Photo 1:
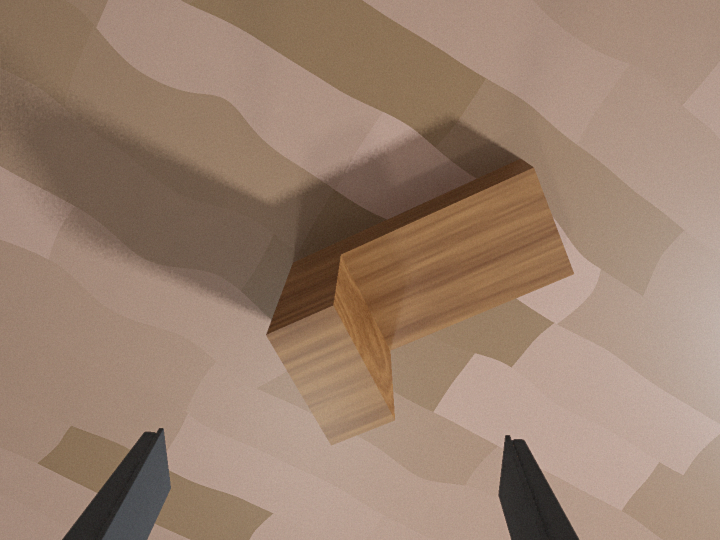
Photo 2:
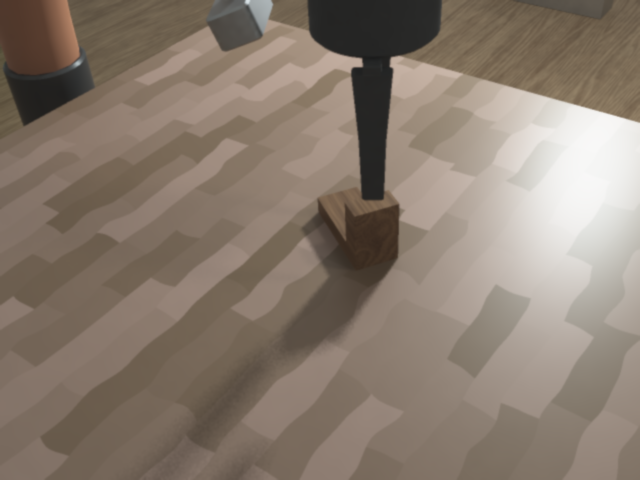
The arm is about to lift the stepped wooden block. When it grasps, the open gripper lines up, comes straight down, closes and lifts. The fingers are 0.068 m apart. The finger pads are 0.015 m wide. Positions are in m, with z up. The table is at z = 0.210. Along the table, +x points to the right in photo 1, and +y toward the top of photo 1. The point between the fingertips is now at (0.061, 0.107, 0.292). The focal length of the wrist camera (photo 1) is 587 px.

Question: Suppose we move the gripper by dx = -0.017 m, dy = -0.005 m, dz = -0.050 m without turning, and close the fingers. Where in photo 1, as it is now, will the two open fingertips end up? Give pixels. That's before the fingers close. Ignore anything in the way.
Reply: (166, 359) and (403, 363)

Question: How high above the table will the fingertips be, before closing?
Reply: 0.032 m

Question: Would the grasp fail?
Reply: No.
